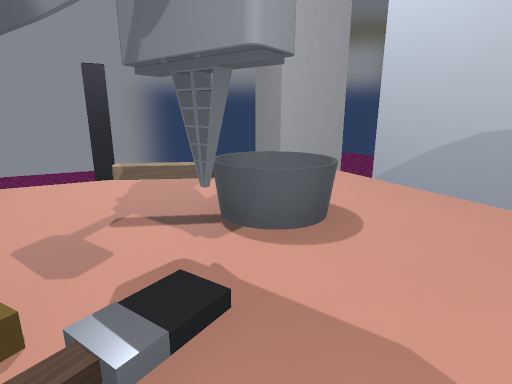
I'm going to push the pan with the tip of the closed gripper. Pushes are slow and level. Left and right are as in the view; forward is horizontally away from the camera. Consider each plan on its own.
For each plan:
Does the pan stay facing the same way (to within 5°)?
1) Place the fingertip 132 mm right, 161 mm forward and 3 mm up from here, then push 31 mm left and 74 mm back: No.
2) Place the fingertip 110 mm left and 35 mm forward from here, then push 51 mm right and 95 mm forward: No.
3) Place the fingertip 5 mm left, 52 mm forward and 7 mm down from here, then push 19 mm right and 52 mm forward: No.
